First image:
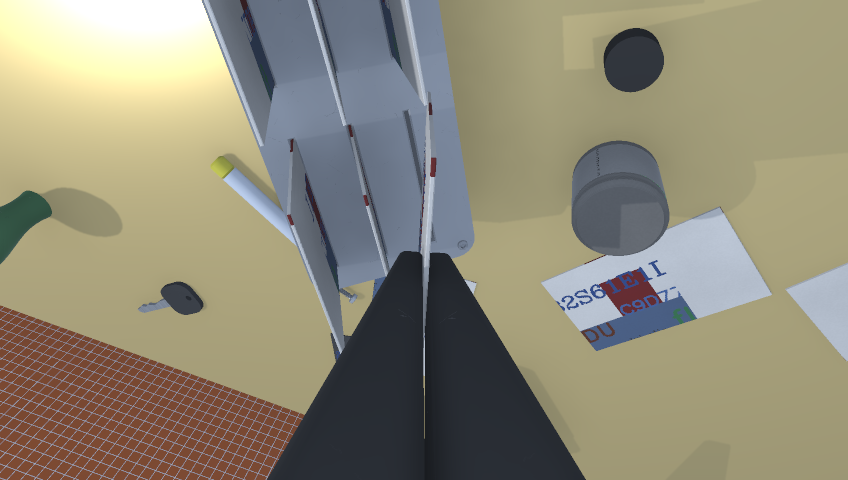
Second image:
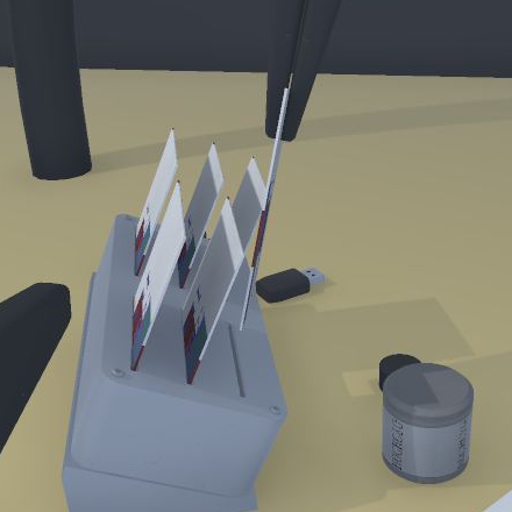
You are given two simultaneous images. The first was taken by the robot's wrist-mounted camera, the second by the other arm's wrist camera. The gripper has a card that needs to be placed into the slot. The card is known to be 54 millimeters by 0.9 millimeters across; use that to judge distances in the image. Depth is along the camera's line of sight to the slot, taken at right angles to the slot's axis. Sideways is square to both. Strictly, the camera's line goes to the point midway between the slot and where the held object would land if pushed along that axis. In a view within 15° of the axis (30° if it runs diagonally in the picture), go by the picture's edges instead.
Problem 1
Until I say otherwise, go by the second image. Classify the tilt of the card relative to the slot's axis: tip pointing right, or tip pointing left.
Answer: right
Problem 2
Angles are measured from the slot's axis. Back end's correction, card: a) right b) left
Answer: a
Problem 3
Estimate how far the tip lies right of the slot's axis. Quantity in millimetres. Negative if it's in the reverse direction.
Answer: -2.9
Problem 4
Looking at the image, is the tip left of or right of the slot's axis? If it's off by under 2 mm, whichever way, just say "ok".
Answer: left
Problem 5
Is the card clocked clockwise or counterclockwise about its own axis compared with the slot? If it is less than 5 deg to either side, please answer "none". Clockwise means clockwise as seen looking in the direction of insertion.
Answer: clockwise
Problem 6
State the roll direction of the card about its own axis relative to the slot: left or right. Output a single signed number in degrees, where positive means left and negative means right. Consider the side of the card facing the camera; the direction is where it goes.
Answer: 15
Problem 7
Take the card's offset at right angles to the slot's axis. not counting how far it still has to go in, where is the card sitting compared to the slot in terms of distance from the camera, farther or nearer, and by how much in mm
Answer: farther, 9.6 mm
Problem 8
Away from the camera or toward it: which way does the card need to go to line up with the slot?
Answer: toward
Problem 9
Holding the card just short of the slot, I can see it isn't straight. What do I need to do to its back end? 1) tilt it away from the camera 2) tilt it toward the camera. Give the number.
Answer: 2
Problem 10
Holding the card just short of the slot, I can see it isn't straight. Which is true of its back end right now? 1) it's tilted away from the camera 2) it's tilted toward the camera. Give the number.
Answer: 1
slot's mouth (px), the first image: (420, 181)
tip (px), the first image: (424, 174)
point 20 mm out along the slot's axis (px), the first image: (432, 207)
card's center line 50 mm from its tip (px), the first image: (424, 230)
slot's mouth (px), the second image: (235, 355)
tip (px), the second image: (247, 310)
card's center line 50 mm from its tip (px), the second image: (270, 185)
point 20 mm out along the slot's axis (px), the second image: (254, 312)
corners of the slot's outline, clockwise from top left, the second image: (227, 321), (231, 322), (245, 395), (241, 394)
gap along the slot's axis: 15.0 mm
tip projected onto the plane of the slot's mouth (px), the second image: (233, 342)
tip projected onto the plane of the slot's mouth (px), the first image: (416, 157)
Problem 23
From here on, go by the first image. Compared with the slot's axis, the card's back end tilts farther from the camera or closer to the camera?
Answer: closer
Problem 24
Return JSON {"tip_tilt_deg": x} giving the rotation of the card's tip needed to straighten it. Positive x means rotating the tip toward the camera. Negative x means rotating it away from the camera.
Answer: {"tip_tilt_deg": 13}
